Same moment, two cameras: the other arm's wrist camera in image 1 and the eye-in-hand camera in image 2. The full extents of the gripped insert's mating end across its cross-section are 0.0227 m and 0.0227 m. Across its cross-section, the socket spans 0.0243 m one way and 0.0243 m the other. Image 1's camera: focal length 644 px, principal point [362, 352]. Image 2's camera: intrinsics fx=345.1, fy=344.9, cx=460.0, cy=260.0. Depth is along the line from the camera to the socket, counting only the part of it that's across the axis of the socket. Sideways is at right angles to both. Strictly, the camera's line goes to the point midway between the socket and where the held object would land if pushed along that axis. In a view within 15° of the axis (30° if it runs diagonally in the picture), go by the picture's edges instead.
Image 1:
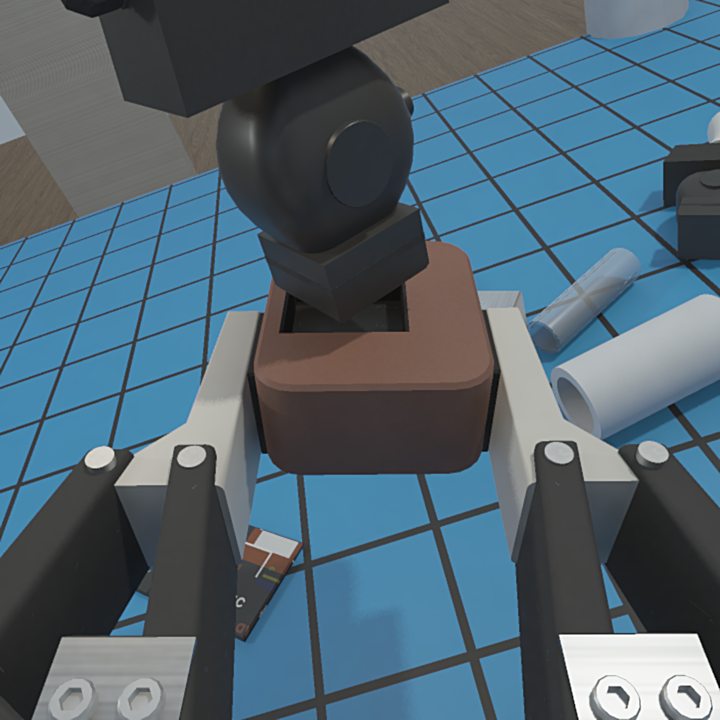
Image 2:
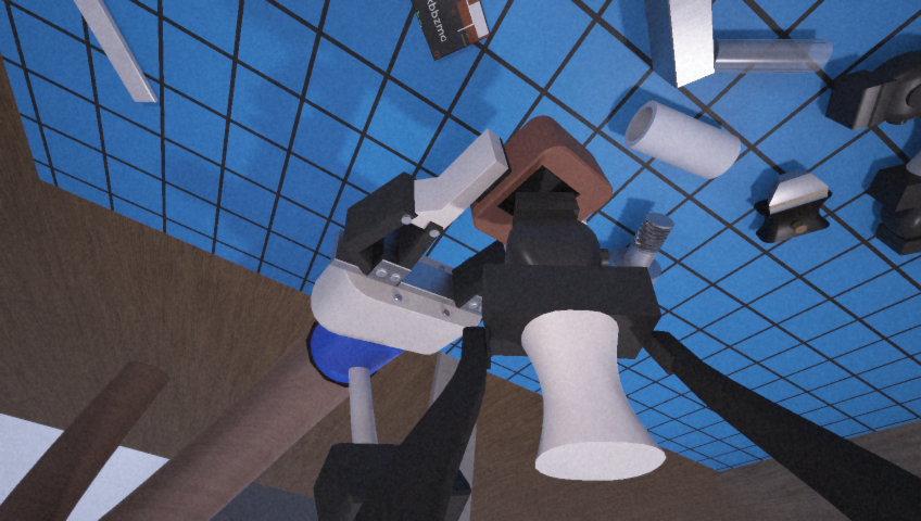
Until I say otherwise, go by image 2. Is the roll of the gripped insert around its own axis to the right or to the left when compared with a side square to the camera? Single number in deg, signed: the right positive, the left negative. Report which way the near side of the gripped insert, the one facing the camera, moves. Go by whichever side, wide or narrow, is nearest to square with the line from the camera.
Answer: +19

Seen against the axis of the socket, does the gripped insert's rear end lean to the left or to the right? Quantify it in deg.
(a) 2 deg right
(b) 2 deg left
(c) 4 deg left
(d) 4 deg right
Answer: c

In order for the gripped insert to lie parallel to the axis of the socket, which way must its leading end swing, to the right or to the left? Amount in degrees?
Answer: Left, 4 deg

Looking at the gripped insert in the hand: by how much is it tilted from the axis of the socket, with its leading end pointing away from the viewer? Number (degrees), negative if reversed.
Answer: +11

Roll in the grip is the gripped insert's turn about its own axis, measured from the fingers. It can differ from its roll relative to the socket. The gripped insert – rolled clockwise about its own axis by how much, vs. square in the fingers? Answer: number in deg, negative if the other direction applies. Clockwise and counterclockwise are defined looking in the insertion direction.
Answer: 0

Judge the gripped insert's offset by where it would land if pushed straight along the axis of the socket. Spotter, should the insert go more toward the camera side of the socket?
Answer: Yes

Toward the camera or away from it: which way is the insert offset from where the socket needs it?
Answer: Away

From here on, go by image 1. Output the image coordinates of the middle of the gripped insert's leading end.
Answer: [351, 278]

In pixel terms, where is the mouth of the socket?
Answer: [345, 295]

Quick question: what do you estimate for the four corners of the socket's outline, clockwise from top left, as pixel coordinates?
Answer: [293, 265], [401, 264], [406, 329], [282, 331]

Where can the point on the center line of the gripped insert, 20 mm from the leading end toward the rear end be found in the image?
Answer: [326, 186]

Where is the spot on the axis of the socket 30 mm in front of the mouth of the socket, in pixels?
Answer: [339, 157]

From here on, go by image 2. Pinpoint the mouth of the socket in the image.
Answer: [538, 200]

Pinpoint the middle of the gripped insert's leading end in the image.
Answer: [540, 214]

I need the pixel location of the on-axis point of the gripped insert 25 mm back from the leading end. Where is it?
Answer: [549, 253]

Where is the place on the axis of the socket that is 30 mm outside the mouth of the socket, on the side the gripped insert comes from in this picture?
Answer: [558, 253]

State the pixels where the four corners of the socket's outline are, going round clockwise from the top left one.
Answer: [498, 206], [542, 166], [578, 194], [535, 228]

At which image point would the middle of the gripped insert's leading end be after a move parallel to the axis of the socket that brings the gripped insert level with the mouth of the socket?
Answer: [536, 205]

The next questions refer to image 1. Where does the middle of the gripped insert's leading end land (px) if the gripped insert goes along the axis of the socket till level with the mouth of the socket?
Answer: [352, 301]
